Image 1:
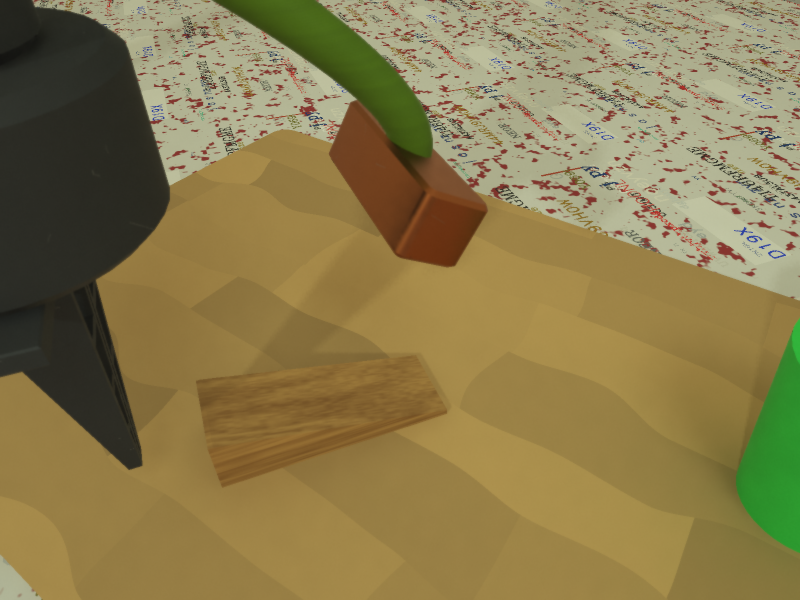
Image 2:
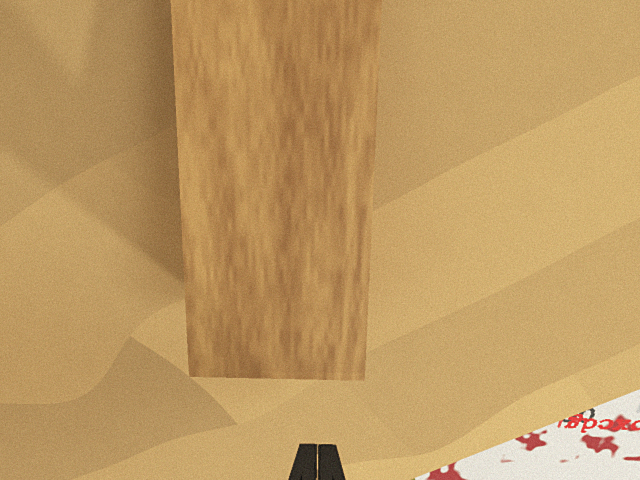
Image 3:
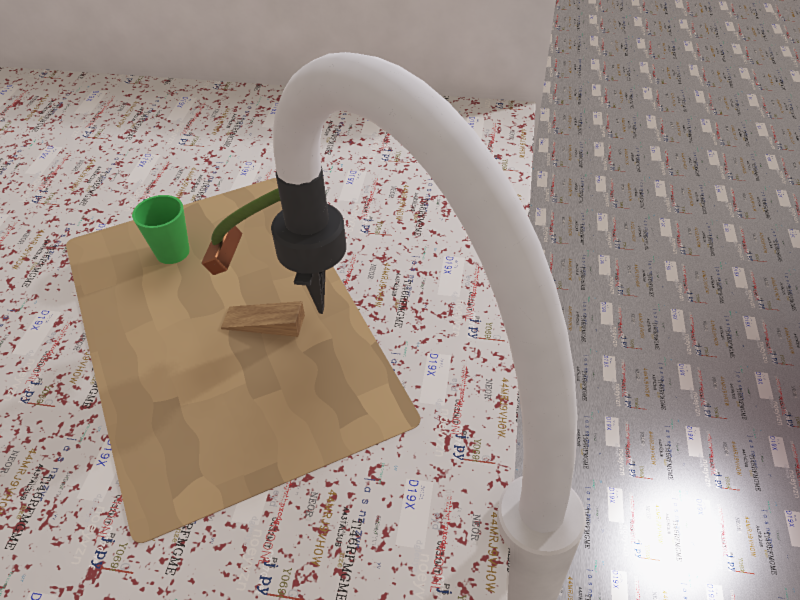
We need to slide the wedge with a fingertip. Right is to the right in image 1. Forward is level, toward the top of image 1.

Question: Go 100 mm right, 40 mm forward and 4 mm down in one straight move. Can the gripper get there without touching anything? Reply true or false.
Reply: false
